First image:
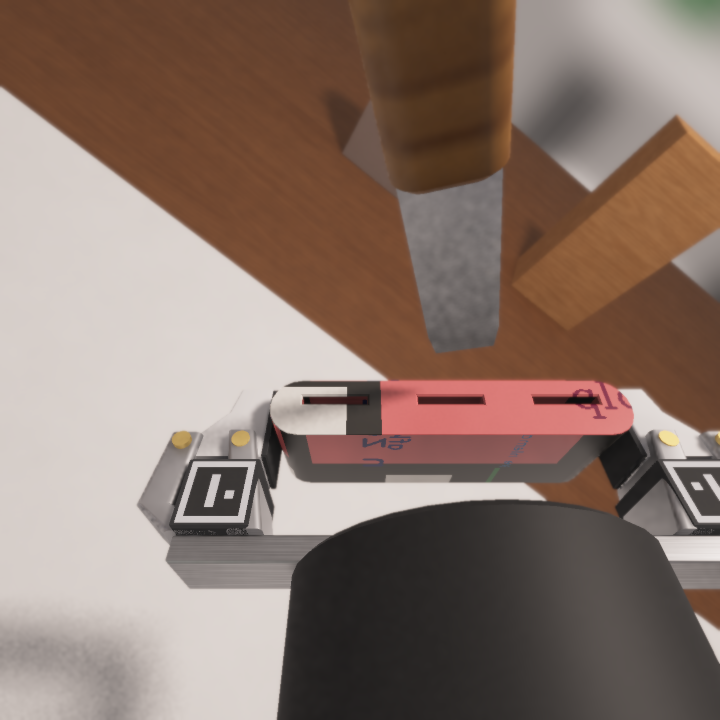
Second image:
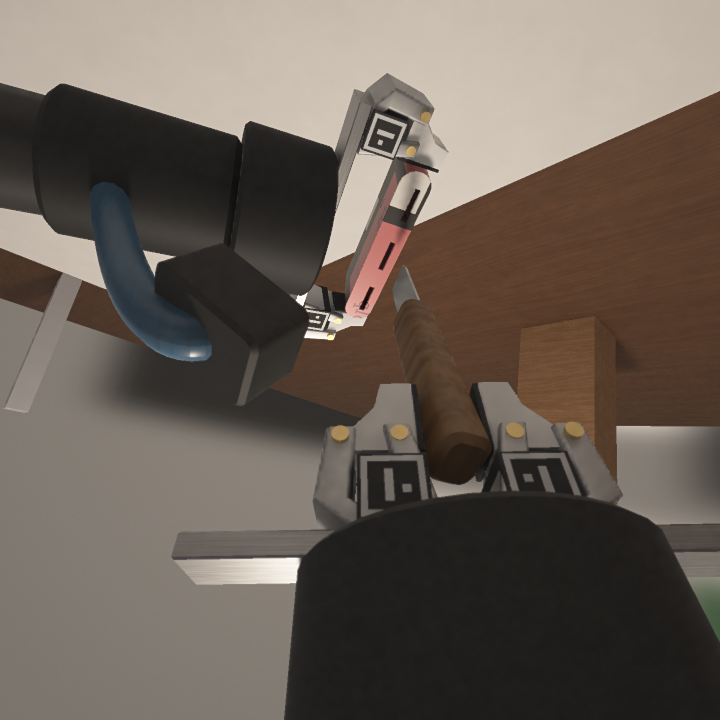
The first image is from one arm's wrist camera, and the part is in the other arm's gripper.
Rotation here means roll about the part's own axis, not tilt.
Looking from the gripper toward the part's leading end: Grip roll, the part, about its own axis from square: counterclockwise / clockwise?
Clockwise
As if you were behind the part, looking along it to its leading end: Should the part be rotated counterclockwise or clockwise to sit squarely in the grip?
Counterclockwise
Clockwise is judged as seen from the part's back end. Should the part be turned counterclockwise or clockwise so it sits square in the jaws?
Counterclockwise
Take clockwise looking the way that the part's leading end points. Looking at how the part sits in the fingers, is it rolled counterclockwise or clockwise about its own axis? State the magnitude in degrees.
Clockwise, 21 deg
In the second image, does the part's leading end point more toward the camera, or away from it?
Away
